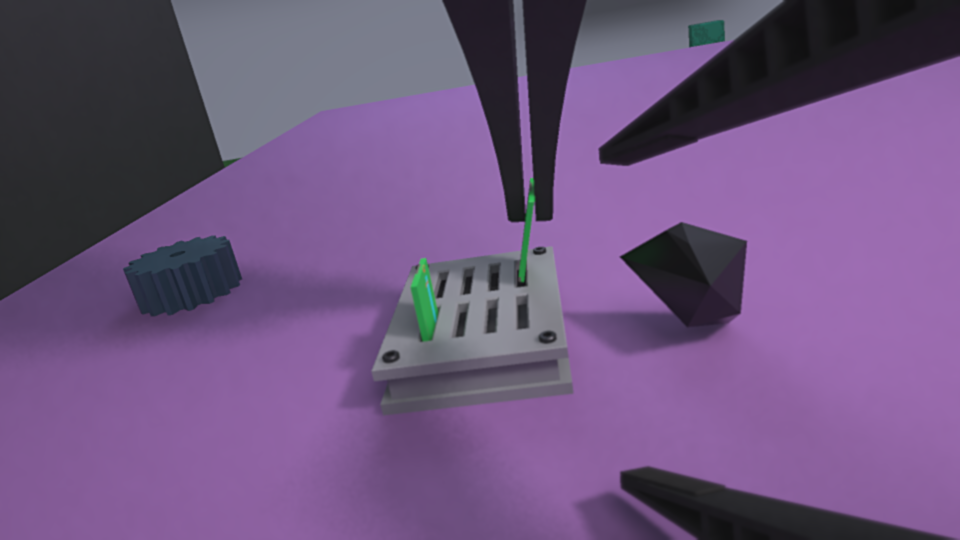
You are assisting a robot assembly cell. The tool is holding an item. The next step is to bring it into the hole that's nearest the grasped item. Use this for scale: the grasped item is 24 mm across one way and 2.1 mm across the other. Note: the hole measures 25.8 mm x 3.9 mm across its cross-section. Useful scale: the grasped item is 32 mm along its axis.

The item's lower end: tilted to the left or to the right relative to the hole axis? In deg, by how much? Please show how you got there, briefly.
Lower end at (522, 267)
30 mm back along its center line: (531, 194)
If it were straight, that would be at (510, 192)
The difference has a component of 20.4 px to the right
At about 2.74 px/mm, that's 20.4 / 2.74 = 7.4 mm
Its tail end leans asin(7.4 / 30) = 14° that way, so its lower end points to the left
Answer: Left, 14°

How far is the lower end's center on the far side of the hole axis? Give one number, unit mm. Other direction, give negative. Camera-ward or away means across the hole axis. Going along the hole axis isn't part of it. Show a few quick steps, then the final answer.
Lower end at (522, 267), hole at (520, 272)
Gap along the axis ≈ 2.3 mm
Pushed straight in, it lands at (523, 272)
Its miss has a component of 0.2 px nearer to the camera
Scale that way ≈ 1.01 px/mm
Offset = 0.2 / 1.01 = 0.2 mm
Answer: -0.2

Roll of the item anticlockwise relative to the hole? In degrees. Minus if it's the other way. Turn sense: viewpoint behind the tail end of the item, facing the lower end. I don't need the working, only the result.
-3

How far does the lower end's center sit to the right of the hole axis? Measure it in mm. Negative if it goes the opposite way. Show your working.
Lower end at (522, 267), hole at (520, 272)
Gap along the axis ≈ 2.3 mm
Pushed straight in, it lands at (523, 272)
Its miss has a component of 2.5 px to the right
Scale that way ≈ 2.6 px/mm
Offset = 2.5 / 2.6 = 1.0 mm
Answer: +1.0

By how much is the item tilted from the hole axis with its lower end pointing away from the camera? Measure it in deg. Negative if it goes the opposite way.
+6

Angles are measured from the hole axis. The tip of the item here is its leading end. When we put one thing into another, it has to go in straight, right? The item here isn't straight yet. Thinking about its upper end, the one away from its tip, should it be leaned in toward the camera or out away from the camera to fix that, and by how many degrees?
Out away from the camera, 6 degrees.

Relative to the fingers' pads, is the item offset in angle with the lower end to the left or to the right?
Left
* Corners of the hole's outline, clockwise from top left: (515, 260), (525, 259), (526, 285), (515, 287)
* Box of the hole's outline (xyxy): [515, 259, 526, 287]
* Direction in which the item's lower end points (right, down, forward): [-0.08, 0.89, 0.46]
